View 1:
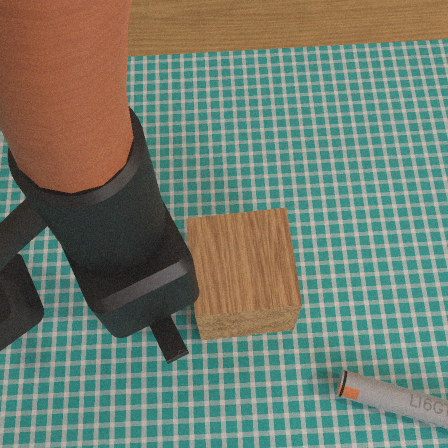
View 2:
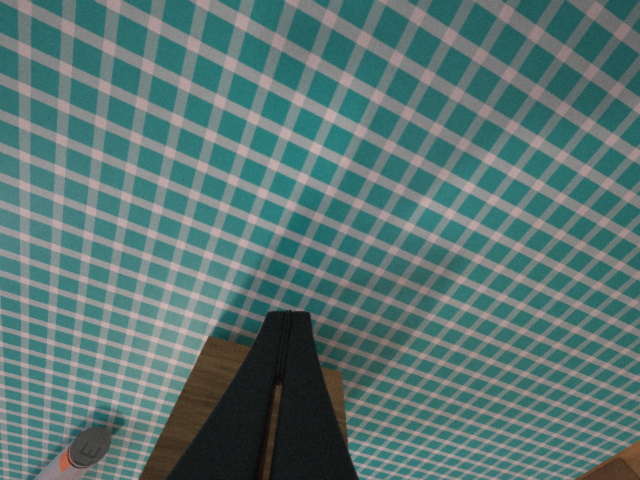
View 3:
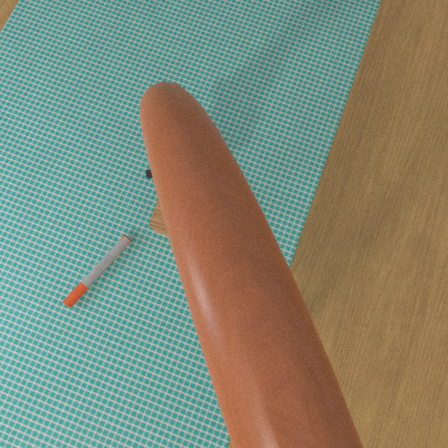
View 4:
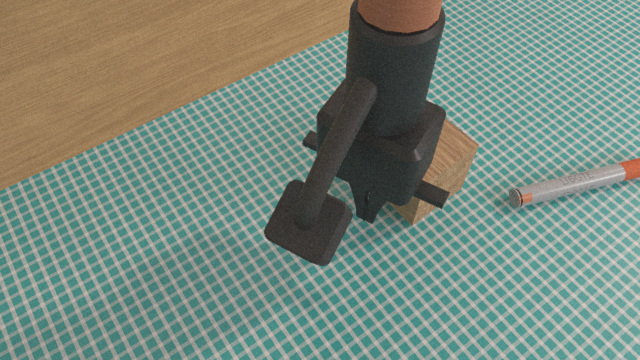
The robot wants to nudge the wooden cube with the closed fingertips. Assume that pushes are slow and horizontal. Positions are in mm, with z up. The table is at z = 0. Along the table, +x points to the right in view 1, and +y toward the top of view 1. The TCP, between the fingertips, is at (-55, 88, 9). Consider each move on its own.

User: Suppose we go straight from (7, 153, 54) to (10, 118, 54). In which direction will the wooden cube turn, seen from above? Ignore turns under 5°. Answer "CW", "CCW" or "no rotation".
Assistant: CW

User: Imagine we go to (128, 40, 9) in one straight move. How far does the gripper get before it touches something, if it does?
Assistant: About 19 mm

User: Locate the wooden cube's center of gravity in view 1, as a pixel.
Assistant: (242, 276)

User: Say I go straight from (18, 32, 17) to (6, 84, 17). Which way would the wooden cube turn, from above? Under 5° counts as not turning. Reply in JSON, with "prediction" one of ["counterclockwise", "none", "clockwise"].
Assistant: {"prediction": "none"}
